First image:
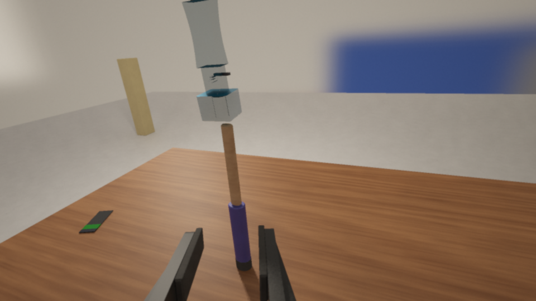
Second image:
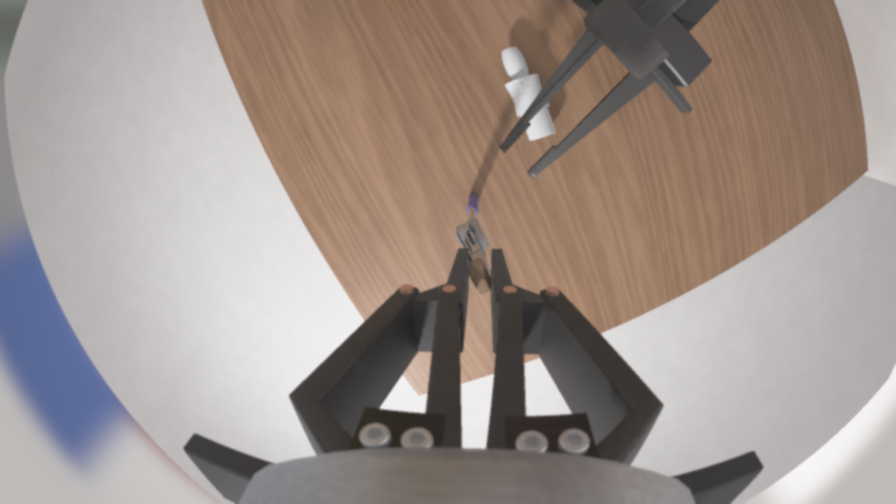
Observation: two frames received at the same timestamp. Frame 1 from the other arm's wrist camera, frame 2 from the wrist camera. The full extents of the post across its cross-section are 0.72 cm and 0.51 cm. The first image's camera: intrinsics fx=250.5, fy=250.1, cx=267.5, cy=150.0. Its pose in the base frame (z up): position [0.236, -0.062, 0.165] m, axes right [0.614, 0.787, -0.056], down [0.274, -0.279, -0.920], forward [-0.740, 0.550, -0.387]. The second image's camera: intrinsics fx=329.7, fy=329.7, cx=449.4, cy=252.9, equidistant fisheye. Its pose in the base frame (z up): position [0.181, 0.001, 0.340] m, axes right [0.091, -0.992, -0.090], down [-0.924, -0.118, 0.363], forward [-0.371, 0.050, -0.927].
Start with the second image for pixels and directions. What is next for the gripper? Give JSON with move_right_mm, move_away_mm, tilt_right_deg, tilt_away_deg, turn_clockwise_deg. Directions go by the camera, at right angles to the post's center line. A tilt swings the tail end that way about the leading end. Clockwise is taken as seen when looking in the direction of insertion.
{"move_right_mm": -0.9, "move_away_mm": -1.7, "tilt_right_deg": -5, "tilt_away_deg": 1, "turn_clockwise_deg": 2}
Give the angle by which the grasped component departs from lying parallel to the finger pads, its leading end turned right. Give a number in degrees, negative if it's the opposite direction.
-5
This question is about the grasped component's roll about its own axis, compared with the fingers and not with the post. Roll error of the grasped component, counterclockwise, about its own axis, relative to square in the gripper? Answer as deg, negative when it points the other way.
26
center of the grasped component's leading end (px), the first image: (222, 116)
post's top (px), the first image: (226, 124)
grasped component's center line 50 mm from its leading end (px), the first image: (202, 13)
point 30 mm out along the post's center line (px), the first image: (219, 67)
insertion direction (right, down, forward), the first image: [0.06, 0.92, 0.39]
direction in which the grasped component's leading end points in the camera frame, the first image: [0.10, 0.89, 0.45]
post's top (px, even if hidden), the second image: (470, 229)
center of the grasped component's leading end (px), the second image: (471, 233)
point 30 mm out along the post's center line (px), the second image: (469, 244)
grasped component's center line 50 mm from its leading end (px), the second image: (477, 261)
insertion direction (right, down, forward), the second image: [0.09, -0.36, 0.93]
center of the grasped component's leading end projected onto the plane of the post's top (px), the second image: (471, 231)
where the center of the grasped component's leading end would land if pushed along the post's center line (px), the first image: (223, 123)
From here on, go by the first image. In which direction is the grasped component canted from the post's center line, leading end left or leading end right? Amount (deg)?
right, 3°
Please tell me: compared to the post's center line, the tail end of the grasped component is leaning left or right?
left
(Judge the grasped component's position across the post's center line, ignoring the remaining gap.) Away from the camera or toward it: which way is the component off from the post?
away
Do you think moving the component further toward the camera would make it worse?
No
